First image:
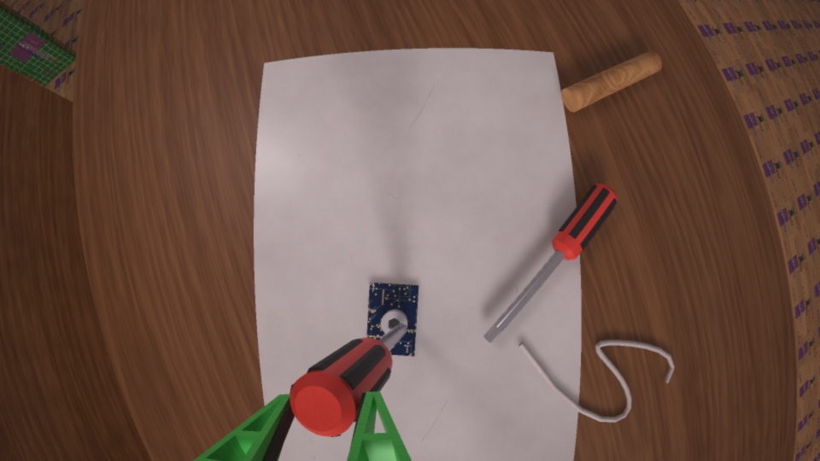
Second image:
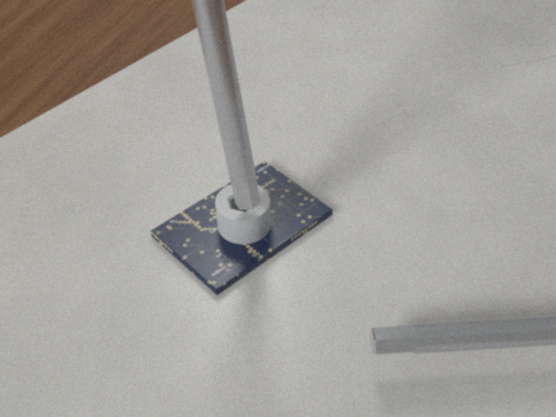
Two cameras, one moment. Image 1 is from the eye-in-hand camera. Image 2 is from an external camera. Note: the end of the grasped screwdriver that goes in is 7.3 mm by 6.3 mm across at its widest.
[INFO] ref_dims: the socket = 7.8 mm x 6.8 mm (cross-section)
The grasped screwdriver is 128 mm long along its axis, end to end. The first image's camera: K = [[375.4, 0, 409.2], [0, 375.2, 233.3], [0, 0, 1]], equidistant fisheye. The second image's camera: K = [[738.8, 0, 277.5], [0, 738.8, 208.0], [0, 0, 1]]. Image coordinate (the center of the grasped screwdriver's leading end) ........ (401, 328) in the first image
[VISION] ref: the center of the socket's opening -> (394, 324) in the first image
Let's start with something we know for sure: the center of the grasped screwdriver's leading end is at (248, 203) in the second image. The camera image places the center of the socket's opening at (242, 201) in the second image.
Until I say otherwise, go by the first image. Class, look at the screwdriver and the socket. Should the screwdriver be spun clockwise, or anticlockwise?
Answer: clockwise
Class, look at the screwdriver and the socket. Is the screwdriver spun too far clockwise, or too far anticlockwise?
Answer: anticlockwise
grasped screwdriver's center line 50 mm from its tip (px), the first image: (382, 347)
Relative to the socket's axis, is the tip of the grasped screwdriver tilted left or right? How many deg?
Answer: right, 8.3 degrees
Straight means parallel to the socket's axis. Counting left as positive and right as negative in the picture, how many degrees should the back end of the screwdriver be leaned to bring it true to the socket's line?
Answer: -8.3°
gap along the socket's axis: 3.5 mm
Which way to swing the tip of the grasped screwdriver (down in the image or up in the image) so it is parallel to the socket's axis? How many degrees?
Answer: down, 0.7 degrees
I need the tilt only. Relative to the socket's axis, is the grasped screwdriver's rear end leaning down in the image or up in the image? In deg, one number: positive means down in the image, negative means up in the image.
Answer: 0.7
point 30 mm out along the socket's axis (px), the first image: (391, 333)
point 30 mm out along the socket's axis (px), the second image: (236, 118)
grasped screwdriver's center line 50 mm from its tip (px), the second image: (215, 41)
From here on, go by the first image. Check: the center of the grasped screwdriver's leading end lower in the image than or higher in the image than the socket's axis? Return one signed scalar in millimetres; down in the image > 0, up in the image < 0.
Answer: 2.0
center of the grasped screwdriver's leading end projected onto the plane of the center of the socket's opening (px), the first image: (401, 327)
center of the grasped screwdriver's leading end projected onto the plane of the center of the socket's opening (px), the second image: (248, 212)
